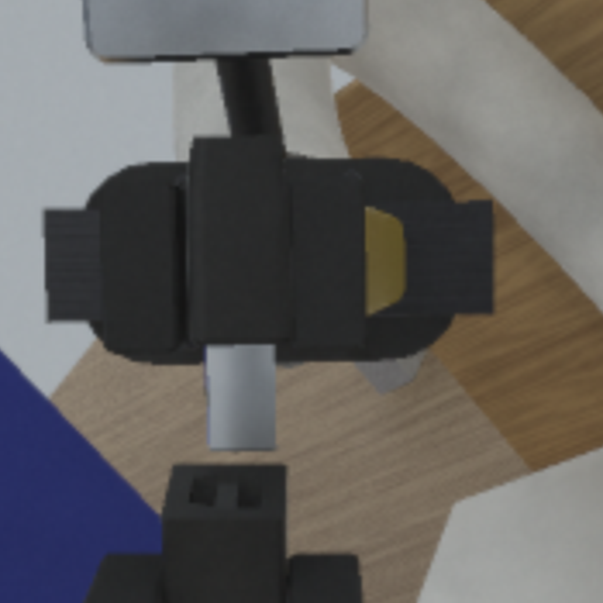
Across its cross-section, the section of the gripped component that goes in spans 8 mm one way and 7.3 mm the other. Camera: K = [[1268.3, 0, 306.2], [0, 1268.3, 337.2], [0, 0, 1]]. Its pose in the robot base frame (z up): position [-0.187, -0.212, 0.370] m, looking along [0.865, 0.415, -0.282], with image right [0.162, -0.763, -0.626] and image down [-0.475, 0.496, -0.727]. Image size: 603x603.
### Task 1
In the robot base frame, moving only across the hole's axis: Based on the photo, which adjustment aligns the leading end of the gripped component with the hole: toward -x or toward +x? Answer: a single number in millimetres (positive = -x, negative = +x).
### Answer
6.6
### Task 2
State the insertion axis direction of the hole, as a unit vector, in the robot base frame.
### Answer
[-0.16, 0.61, -0.78]
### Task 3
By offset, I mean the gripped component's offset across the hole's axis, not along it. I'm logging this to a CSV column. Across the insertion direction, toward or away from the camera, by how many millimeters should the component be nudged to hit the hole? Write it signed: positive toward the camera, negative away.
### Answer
6.5
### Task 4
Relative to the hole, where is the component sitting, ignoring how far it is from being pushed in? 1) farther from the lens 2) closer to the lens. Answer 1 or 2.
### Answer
1
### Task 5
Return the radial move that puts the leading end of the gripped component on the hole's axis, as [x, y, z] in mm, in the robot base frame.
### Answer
[-6.6, -0.5, 0.9]
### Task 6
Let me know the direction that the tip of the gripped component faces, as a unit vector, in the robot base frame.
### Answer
[-0.42, 0.51, -0.76]
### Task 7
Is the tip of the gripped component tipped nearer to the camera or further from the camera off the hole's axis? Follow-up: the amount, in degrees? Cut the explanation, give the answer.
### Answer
16° nearer
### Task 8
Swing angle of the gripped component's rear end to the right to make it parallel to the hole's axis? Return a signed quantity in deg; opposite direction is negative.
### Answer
0
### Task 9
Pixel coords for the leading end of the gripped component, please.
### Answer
x=240, y=447
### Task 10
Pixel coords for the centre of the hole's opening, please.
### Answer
x=226, y=489
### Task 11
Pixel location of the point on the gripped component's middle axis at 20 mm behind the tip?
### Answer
x=236, y=269
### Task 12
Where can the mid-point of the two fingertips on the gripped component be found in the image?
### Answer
x=233, y=265
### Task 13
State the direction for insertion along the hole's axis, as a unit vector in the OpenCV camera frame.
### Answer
[0.00, 0.94, 0.33]
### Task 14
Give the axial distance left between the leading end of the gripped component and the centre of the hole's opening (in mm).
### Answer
2.1
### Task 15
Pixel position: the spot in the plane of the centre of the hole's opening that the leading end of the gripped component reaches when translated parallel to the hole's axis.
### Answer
x=241, y=464
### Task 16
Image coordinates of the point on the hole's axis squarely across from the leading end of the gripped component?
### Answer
x=226, y=472
